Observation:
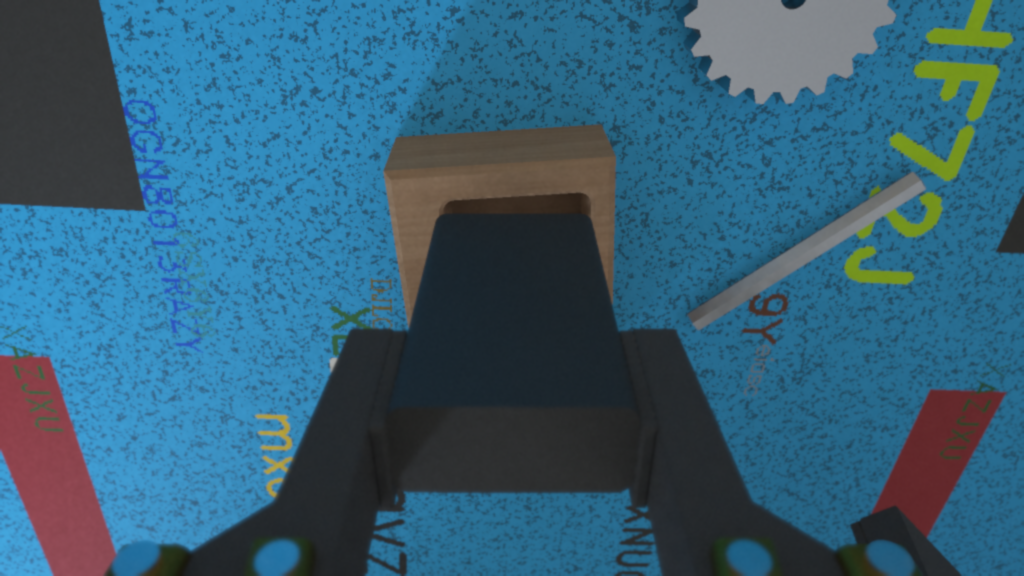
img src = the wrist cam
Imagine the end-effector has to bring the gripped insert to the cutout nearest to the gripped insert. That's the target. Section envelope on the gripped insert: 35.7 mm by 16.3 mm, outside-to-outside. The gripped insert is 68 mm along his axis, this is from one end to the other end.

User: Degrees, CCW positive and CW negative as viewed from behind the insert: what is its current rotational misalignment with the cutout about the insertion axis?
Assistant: -3°
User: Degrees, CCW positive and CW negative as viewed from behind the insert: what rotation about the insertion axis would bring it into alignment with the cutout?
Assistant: 3°
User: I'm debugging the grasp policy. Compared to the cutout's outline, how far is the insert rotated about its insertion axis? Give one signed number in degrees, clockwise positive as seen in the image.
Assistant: 3°
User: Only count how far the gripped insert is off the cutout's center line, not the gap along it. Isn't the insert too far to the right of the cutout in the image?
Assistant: No
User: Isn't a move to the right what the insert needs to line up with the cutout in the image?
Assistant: Yes
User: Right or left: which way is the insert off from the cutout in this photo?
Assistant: It's off to the left.
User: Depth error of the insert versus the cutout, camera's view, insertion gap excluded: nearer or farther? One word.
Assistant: nearer
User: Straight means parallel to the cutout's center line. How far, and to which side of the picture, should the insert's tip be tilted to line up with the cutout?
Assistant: 2° to the left
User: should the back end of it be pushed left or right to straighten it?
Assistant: right
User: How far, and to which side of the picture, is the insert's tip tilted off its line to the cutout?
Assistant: 2° to the right
